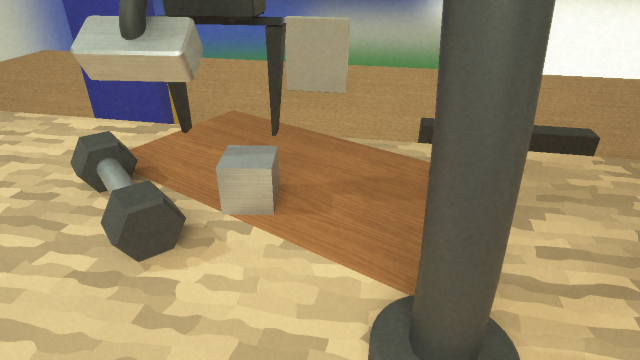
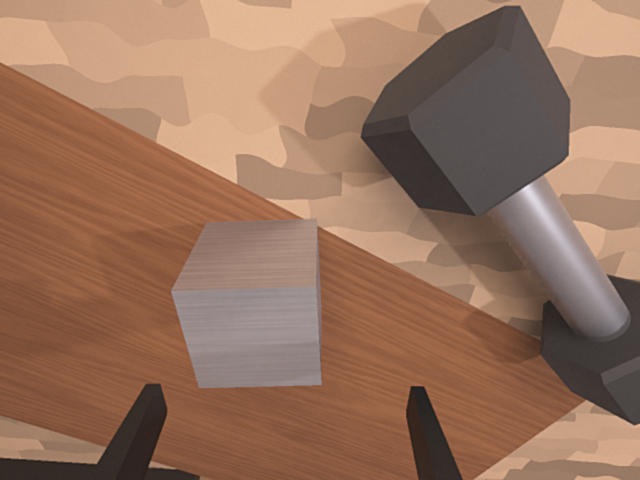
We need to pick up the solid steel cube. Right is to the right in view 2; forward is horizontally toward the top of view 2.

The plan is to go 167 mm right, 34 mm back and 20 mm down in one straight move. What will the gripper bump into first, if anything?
Nothing
